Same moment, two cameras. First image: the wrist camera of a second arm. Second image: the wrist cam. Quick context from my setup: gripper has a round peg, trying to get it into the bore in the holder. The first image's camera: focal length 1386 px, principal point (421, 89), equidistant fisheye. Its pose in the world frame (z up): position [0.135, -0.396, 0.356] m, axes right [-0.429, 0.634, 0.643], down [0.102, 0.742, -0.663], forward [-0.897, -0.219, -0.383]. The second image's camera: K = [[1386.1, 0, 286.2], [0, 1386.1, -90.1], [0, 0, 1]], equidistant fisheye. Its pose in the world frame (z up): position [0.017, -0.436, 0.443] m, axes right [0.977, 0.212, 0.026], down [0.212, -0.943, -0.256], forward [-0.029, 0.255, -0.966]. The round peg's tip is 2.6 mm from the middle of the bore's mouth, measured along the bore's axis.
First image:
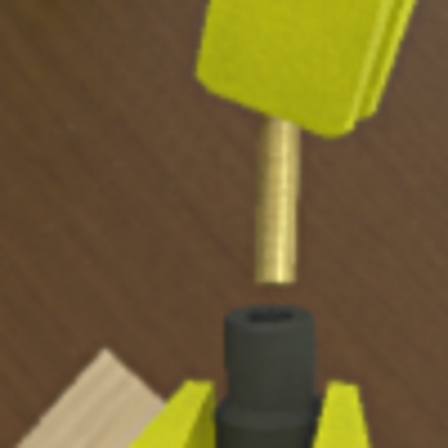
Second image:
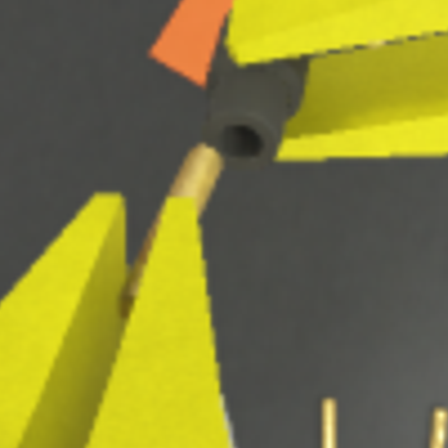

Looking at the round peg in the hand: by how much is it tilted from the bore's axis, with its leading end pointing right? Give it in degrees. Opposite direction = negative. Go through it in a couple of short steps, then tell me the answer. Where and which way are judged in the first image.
Leading end at (274, 282)
10 mm back along its center line: (277, 192)
If it were straight, that would be at (271, 193)
The difference has a component of 5.7 px right
At about 9.21 px/mm, that's 5.7 / 9.21 = 0.6 mm
Its rear end leans asin(0.6 / 10) = 3° that way, so its leading end points left
=> -3

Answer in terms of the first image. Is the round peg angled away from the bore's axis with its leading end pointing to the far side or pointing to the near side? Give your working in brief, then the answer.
If it were straight, the round peg would be seen about 76° from end-on
It's seen about 82° from end-on
Its rear end leans 82 - 76 = 6° to the far side, so its leading end points to the near side
=> near side

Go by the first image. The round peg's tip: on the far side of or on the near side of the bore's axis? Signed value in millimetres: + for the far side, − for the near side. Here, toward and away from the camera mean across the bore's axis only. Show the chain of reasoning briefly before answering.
The first image: leading end at (274, 282), bore at (268, 315)
The second image: leading end at (206, 158), bore at (240, 142)
Let g be the gap along the axis, d the offset away from the first image's camera, and s the offset to the right in the first image
s ≈ 0.7 mm
In the first image it looks 3.5 mm out along the axis: 0.96 g + 0.27 d = 3.5
In the second image it looks -3.5 mm across the axis (right is positive): -0.83 d - 0.56 s = -3.5
Solving: g = 2.6 mm, d = 3.7 mm
=> 3.7
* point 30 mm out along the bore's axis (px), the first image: (261, 34)
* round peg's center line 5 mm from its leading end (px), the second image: (194, 184)
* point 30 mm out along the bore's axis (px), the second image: (195, 321)
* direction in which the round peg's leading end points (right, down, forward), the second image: [0.25, -0.47, 0.85]
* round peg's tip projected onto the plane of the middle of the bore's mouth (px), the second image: (210, 145)
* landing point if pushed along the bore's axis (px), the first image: (274, 305)

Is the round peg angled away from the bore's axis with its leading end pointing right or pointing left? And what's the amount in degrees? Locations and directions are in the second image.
right, 7°

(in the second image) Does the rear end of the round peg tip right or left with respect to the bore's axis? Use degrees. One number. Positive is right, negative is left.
-7

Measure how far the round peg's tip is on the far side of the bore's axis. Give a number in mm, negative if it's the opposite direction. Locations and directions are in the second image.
1.6

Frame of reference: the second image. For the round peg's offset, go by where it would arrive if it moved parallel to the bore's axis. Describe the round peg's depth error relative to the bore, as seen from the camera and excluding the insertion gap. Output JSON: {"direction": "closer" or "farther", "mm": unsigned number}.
{"direction": "farther", "mm": 1.6}

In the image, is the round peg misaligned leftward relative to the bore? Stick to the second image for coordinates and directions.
Yes

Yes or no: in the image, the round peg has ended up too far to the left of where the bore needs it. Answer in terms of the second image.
Yes
